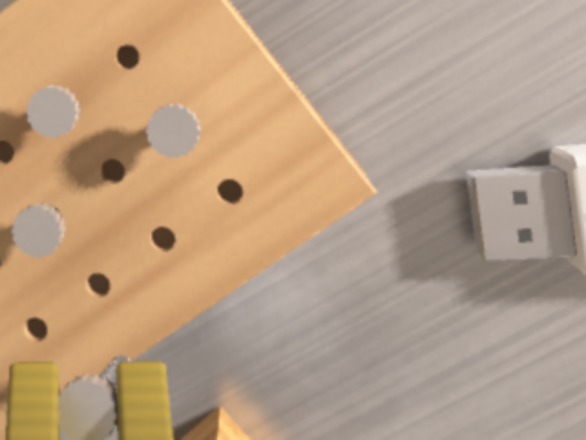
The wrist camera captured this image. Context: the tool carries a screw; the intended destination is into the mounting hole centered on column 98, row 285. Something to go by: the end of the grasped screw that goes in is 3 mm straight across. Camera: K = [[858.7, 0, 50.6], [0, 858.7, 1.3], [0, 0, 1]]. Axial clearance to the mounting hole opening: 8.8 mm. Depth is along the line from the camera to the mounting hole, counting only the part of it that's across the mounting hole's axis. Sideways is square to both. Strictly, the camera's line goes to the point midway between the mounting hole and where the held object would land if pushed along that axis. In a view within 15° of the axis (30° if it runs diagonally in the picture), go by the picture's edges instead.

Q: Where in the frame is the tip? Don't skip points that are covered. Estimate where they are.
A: (122, 365)

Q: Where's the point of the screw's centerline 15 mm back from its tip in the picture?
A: (96, 398)

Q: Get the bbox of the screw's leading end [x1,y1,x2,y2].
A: [111, 354, 132, 377]

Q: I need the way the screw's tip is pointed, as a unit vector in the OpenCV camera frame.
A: [0.28, 0.14, 0.95]

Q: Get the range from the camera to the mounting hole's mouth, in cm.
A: 13.4 cm

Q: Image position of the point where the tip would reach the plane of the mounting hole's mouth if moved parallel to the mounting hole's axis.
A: (131, 341)

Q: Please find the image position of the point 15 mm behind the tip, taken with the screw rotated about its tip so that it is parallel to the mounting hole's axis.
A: (103, 417)

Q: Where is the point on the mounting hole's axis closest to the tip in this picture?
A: (87, 305)

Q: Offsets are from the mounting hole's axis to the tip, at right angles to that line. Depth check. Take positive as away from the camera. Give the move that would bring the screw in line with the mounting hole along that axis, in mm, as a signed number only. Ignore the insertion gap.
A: -5.2

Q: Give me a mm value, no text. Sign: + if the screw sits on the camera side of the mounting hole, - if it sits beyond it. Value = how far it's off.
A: -5.2

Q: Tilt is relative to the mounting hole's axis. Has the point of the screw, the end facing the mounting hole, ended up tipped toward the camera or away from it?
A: Away from it

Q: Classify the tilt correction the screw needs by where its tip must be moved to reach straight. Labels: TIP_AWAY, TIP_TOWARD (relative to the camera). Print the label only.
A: TIP_TOWARD

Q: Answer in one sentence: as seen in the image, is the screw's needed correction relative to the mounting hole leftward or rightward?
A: Its needed correction is leftward.

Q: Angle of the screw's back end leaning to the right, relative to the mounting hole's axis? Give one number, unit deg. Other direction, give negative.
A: -6

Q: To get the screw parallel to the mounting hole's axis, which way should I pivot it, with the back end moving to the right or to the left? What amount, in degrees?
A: right, 6°
